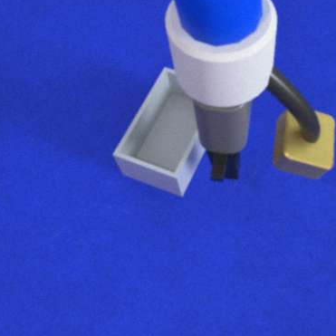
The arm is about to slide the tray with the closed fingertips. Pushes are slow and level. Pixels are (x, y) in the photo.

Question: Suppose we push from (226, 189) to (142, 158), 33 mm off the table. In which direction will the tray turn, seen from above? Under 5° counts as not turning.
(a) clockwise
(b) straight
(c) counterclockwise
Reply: a
